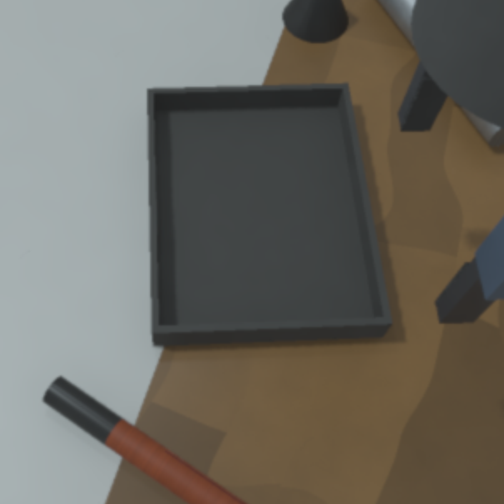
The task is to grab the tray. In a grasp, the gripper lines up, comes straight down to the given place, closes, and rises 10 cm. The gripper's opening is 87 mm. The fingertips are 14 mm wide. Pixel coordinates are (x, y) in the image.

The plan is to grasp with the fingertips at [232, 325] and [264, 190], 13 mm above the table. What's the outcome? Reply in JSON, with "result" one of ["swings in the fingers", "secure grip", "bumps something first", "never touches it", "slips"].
{"result": "bumps something first"}
